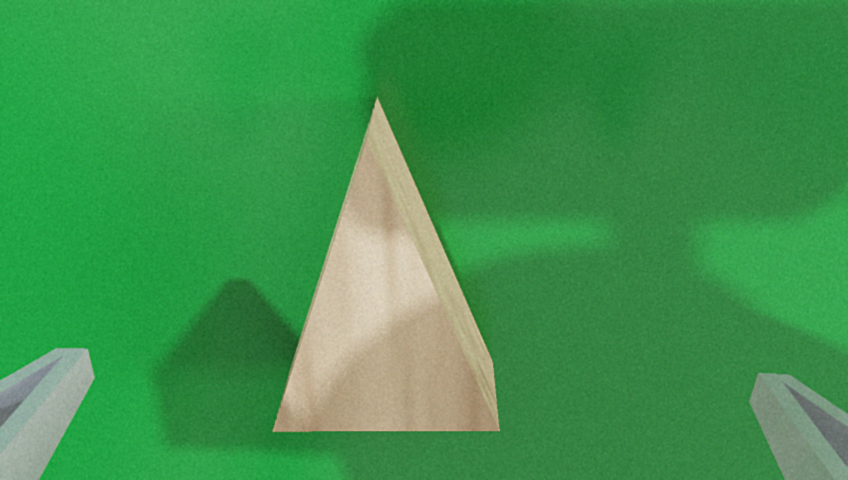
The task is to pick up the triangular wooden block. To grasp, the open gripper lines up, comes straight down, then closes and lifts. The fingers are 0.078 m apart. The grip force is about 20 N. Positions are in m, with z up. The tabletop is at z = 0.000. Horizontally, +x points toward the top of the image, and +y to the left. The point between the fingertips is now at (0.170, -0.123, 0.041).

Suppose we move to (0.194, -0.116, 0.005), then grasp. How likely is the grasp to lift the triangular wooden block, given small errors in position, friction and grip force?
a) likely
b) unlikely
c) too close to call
c

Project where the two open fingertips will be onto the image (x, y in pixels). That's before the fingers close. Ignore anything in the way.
(109, 77) and (647, 96)

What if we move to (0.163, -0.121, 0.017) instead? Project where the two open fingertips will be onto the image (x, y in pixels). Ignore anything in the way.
(151, 299) and (667, 318)

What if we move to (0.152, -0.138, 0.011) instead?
(280, 339) and (753, 356)

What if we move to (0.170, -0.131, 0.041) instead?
(154, 364) and (818, 388)

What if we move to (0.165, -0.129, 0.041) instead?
(144, 399) and (788, 423)
